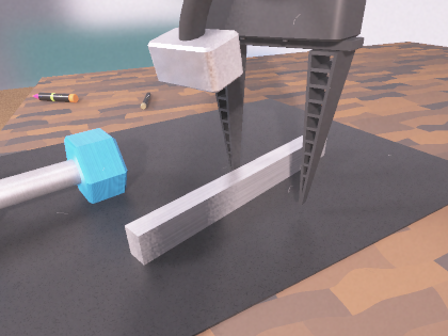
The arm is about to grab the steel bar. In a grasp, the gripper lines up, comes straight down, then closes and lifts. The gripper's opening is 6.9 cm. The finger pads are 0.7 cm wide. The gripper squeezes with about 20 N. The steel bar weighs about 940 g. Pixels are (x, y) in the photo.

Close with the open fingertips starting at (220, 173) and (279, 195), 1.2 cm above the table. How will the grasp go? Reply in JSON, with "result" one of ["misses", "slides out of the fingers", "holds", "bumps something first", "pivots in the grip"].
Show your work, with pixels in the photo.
Way in: clear.
The fingers overlap it by 1.5 cm from their tips.
Width at the pads: 1.8 cm
Once gripped, the pads press on it about 5° from head-on.
Weight: about 940 g
Center of mass: (248, 182), 0.1 cm horizontally from the middle of where it's gripped
The pads can hold that.
Answer: {"result": "holds"}
